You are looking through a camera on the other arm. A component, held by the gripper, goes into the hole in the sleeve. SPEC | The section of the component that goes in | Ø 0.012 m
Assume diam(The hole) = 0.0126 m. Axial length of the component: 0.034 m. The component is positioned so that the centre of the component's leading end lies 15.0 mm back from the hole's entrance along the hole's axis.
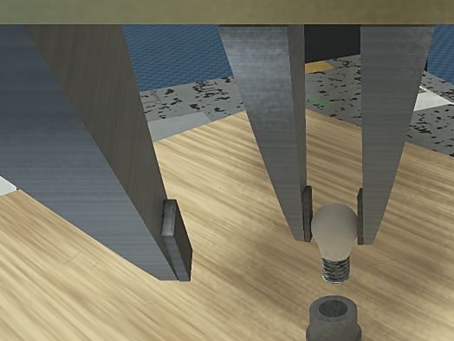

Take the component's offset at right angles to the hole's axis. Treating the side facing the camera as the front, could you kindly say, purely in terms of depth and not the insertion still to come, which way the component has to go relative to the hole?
Toward the front
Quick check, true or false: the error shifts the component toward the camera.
False
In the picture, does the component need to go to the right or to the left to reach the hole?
It needs to go to the left.
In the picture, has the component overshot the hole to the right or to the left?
It has overshot to the right.
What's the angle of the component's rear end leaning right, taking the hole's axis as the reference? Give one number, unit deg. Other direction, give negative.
0
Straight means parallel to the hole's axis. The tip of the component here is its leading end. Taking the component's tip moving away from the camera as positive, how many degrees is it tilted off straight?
2°
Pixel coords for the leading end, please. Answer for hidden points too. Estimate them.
(336, 276)
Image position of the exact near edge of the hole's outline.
(333, 317)
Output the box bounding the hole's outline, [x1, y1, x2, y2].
[318, 300, 347, 317]
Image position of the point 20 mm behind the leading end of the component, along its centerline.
(335, 236)
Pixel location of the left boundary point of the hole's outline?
(318, 308)
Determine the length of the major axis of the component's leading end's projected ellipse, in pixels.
27
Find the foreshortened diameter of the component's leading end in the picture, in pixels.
16
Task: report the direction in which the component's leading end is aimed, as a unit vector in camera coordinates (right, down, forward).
[0.04, 0.82, 0.58]
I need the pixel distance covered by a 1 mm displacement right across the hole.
2.3
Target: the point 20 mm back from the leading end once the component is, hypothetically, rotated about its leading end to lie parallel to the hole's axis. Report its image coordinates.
(335, 235)
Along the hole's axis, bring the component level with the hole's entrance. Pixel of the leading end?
(336, 305)
